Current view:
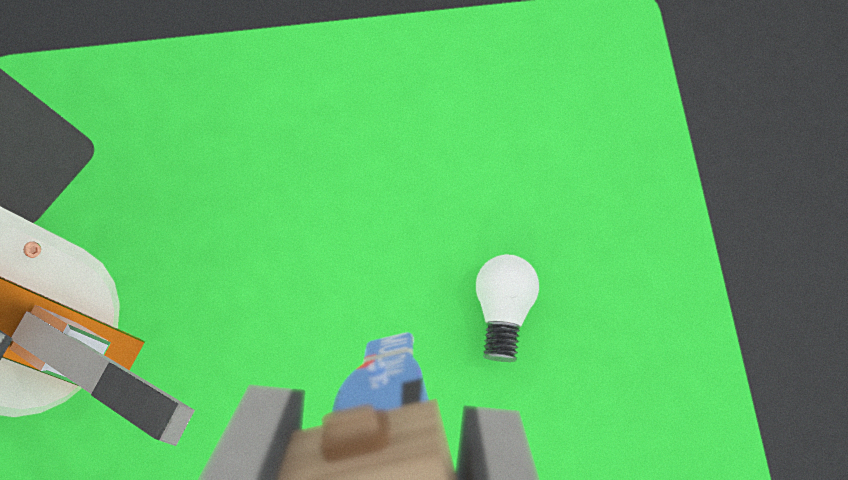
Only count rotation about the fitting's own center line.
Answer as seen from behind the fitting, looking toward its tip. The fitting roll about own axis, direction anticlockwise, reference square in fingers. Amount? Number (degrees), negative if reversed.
20

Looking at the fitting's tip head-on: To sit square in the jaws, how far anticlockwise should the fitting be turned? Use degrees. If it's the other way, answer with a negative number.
20

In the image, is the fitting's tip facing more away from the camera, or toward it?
Away

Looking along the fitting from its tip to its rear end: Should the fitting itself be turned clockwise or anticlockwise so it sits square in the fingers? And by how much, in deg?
Anticlockwise, 20°

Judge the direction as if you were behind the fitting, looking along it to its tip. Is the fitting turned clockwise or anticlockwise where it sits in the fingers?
Anticlockwise
